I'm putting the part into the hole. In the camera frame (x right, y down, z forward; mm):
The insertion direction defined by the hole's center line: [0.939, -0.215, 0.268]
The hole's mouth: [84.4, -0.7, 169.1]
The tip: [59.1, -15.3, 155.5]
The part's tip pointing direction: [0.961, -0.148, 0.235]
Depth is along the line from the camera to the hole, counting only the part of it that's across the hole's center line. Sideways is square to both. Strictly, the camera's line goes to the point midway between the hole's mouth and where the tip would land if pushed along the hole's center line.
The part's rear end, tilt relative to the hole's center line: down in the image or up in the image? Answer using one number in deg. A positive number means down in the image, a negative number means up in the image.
-4

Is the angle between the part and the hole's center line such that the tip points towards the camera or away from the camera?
towards

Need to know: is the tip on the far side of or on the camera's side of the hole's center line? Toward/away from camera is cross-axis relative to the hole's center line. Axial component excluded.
camera's side

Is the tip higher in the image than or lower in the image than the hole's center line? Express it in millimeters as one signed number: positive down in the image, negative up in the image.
-19.4
